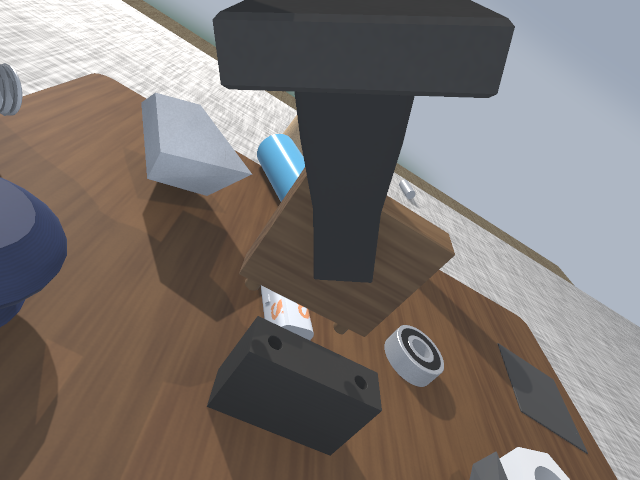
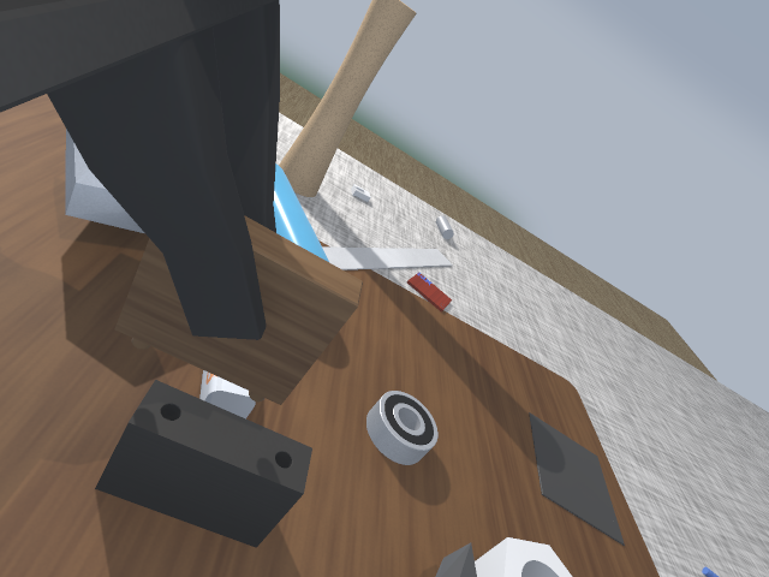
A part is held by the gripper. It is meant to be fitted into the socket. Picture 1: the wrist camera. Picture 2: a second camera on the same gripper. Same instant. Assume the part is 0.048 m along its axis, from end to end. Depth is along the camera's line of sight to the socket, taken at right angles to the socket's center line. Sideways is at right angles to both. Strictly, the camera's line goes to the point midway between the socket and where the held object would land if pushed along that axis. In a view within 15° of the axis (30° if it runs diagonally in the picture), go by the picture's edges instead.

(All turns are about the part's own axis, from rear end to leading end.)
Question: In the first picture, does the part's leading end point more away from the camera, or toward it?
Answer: away
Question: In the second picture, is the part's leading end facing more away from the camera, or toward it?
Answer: away
